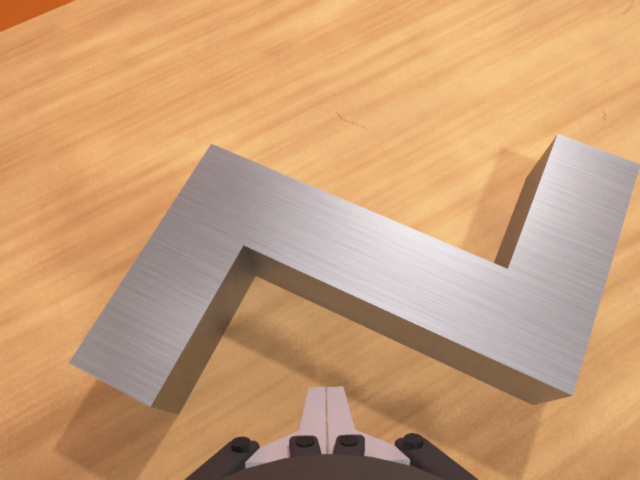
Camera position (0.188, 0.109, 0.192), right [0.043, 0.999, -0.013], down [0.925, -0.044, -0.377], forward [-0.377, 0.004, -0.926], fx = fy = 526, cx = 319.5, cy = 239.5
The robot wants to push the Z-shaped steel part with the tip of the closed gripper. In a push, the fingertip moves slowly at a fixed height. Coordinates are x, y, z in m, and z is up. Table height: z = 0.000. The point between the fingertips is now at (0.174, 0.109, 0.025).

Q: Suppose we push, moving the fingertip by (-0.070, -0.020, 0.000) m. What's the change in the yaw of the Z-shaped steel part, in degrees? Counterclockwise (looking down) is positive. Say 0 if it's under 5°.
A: -15

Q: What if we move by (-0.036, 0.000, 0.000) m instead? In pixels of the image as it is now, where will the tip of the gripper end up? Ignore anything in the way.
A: (321, 292)
